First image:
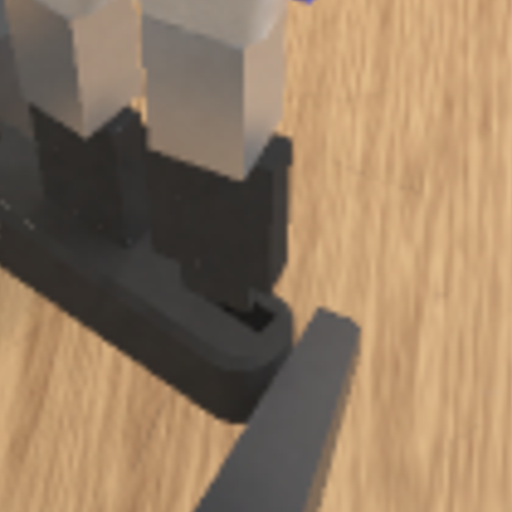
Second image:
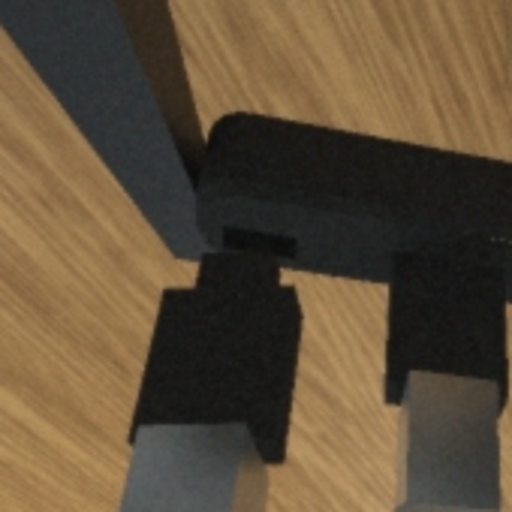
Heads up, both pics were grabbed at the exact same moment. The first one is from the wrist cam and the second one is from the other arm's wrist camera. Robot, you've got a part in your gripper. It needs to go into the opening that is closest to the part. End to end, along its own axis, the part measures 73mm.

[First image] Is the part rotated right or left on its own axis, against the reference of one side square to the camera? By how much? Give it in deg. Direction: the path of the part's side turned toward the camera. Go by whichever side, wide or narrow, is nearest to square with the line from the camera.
26 degrees left

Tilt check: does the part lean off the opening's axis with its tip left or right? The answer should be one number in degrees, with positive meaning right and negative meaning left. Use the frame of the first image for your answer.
0

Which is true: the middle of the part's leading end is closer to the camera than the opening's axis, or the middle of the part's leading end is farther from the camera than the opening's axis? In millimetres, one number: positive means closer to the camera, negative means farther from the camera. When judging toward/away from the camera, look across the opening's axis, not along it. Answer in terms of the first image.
5

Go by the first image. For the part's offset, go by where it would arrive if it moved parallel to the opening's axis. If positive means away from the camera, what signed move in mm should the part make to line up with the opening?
+5 mm

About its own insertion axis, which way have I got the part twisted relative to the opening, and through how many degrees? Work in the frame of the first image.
Counterclockwise, through 15 degrees.

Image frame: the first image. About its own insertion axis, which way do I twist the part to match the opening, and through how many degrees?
Clockwise, through 15 degrees.

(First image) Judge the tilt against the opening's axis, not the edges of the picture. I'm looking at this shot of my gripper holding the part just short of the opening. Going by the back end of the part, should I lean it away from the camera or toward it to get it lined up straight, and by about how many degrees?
Away from the camera, 2°

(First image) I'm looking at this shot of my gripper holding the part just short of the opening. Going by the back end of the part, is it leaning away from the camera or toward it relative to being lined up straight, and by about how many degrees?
Toward the camera, 2°

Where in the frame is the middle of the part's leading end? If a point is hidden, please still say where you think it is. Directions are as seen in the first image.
(220, 292)

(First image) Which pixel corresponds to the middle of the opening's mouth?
(239, 305)

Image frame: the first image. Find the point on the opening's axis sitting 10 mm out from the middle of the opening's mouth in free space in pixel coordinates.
(239, 263)

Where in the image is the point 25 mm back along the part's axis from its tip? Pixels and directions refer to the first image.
(217, 173)

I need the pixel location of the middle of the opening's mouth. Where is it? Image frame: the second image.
(258, 243)

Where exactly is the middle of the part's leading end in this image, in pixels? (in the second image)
(242, 262)

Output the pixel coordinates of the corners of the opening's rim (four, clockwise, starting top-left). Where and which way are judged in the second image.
(220, 225), (296, 237), (295, 259), (221, 248)

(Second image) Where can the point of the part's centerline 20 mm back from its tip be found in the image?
(222, 373)

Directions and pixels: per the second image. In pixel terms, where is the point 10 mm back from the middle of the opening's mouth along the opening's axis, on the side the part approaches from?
(251, 292)

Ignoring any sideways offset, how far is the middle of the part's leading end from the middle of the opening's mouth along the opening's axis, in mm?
10 mm

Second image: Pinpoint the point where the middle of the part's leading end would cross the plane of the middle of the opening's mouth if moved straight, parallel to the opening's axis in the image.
(250, 212)

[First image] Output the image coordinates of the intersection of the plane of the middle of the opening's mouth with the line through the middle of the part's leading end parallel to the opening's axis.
(221, 333)

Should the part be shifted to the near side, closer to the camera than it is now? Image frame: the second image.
No

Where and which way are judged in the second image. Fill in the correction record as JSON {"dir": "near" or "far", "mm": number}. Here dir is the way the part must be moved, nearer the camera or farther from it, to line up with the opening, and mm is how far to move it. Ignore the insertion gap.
{"dir": "far", "mm": 5}
